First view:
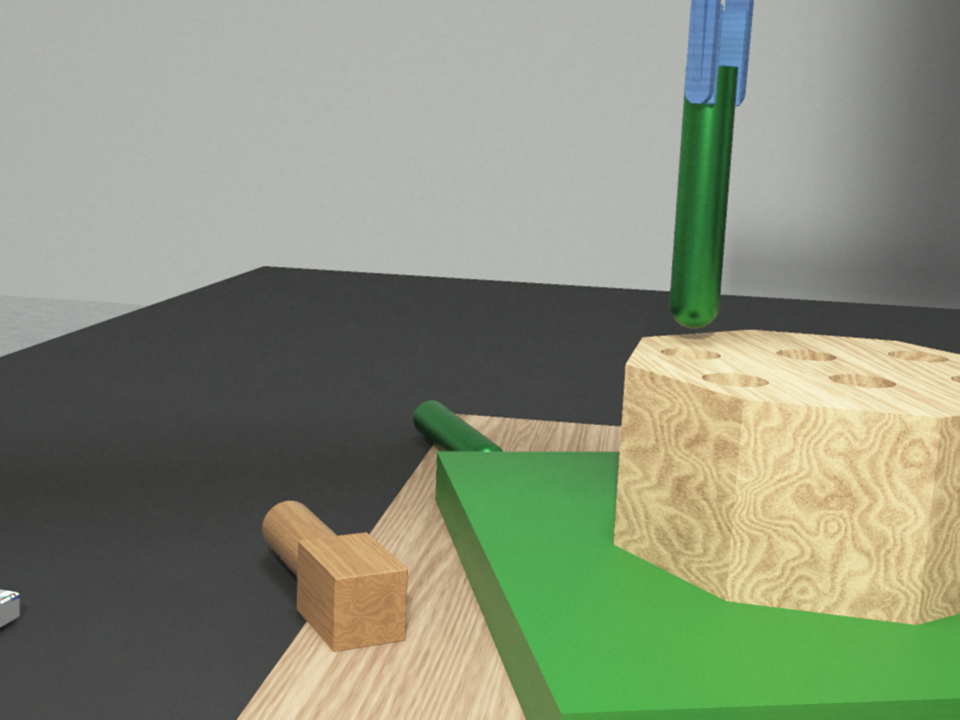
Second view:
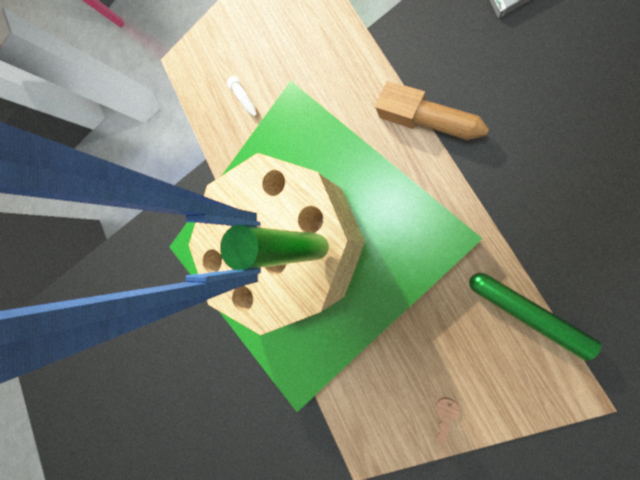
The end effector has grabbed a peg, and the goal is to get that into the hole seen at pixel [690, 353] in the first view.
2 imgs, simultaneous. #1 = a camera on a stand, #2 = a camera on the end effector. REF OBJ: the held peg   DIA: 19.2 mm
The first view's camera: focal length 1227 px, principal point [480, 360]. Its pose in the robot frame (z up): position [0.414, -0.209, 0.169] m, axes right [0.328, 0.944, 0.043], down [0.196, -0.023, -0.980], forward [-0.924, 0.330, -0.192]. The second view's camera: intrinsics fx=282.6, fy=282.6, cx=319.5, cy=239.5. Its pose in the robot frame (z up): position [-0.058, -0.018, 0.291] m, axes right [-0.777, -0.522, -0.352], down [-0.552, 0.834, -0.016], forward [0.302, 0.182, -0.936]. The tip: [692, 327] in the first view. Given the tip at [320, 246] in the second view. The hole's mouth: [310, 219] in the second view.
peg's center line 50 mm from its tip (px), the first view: [702, 197]
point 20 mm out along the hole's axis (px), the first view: [694, 299]
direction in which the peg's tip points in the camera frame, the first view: [-0.04, 0.98, 0.19]
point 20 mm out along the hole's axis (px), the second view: [299, 217]
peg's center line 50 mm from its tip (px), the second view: [290, 247]
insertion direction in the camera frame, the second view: [0.35, 0.02, 0.94]
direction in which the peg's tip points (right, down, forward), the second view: [0.35, 0.02, 0.94]
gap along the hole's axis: 6.0 mm
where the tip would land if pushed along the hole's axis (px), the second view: [323, 246]
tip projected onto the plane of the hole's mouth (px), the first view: [691, 343]
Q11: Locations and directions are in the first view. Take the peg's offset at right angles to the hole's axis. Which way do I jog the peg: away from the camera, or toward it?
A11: toward
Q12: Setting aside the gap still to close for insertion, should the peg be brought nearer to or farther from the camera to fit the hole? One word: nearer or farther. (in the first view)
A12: nearer
